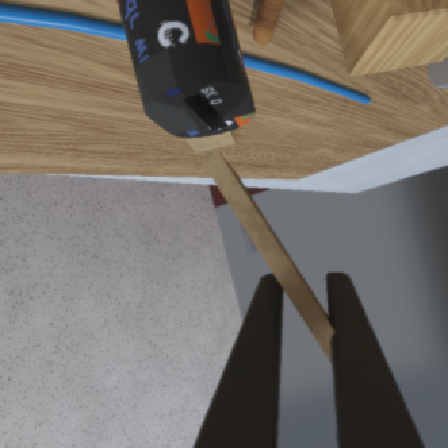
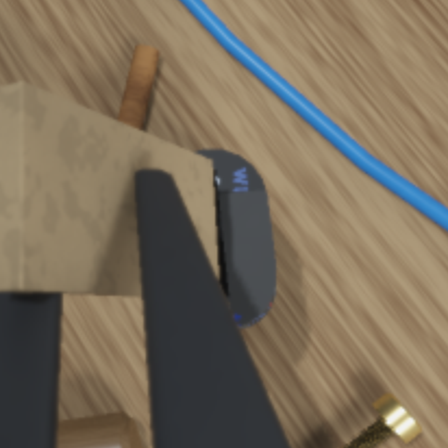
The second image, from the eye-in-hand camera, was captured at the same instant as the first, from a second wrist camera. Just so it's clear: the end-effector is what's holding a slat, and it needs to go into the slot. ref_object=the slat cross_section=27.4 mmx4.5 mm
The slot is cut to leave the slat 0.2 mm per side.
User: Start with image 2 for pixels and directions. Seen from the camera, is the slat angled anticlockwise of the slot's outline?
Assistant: No

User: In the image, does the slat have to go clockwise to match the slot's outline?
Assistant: No.

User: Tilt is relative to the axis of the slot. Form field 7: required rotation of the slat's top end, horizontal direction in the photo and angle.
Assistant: Right, 19°

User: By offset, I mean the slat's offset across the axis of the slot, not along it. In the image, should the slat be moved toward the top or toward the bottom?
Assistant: Top
